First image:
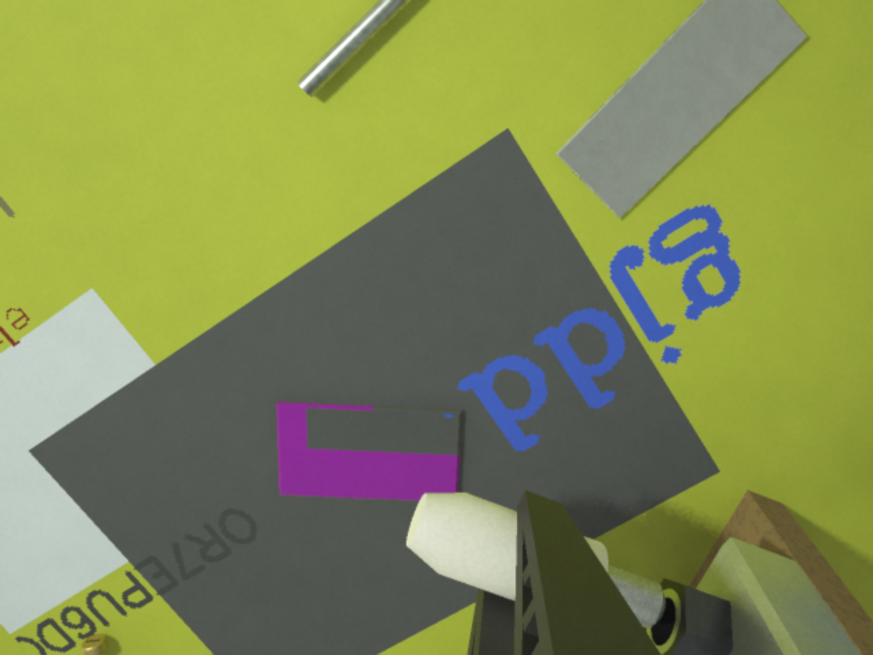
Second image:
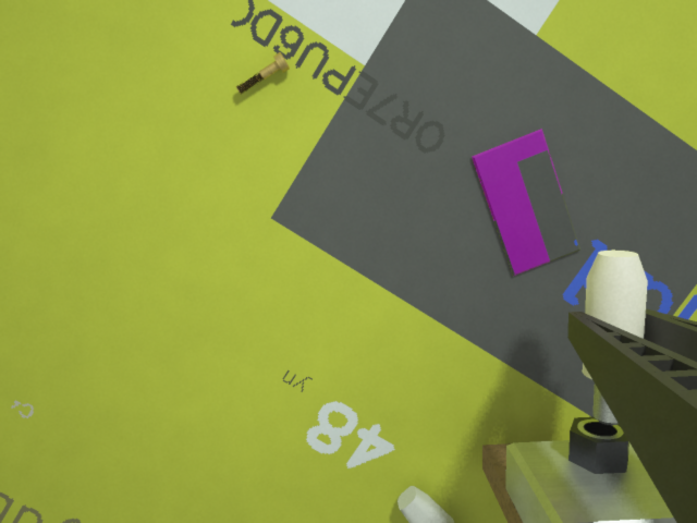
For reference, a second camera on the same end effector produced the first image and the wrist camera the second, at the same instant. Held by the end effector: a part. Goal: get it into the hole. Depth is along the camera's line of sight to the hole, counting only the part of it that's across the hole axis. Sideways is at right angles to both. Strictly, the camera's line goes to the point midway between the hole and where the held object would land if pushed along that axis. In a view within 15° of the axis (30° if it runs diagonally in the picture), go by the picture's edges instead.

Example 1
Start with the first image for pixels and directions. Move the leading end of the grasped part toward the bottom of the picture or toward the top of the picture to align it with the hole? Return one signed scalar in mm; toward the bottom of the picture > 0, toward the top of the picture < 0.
+2
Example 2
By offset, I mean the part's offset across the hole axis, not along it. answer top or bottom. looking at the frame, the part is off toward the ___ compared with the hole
top
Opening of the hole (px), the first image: (663, 621)
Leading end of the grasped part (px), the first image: (657, 606)
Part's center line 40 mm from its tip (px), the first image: (458, 534)
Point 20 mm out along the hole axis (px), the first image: (565, 586)
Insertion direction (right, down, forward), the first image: [0.93, 0.36, 0.09]
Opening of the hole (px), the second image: (600, 429)
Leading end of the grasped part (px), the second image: (608, 420)
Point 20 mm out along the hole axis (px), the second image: (603, 362)
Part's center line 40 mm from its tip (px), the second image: (616, 283)
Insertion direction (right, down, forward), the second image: [0.03, 0.98, 0.20]
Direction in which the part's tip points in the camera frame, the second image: [0.03, 0.98, 0.20]
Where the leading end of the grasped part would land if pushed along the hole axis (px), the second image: (607, 428)
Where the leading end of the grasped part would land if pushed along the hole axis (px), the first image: (668, 611)
